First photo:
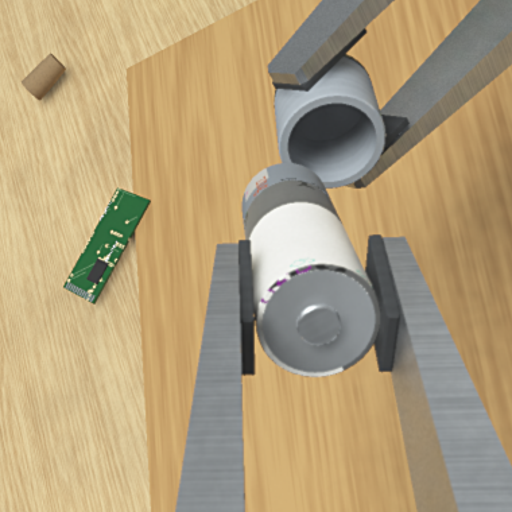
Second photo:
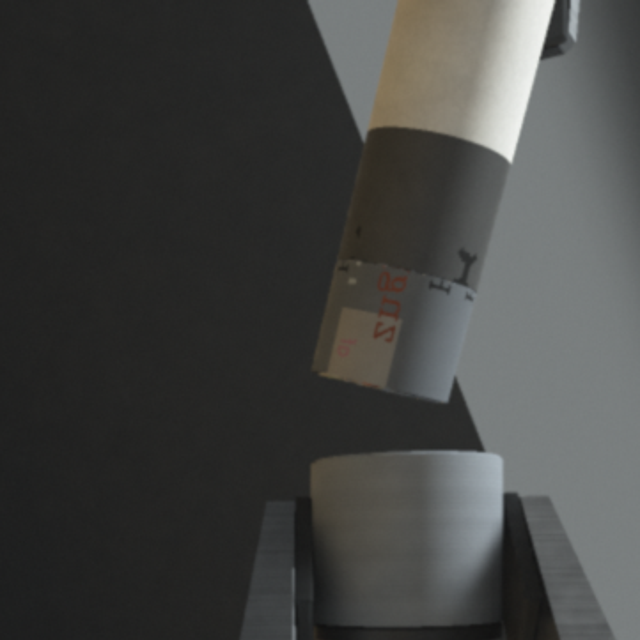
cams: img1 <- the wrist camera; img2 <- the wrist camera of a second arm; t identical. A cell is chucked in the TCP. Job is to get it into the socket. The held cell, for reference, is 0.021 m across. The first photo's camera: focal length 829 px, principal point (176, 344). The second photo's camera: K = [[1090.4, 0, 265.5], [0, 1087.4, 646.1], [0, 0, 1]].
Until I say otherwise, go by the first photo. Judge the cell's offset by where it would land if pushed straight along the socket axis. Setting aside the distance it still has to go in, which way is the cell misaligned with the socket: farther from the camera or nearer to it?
Farther
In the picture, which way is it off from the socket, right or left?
left
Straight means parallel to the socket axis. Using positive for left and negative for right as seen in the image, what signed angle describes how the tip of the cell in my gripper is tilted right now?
4°
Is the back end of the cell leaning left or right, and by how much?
Right, 4°
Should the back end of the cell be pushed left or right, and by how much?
Left, 4°
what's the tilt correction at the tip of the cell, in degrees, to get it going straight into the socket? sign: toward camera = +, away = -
+17°
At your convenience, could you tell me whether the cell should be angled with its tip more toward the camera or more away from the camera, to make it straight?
Toward
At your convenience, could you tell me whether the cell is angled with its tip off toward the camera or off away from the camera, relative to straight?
Away
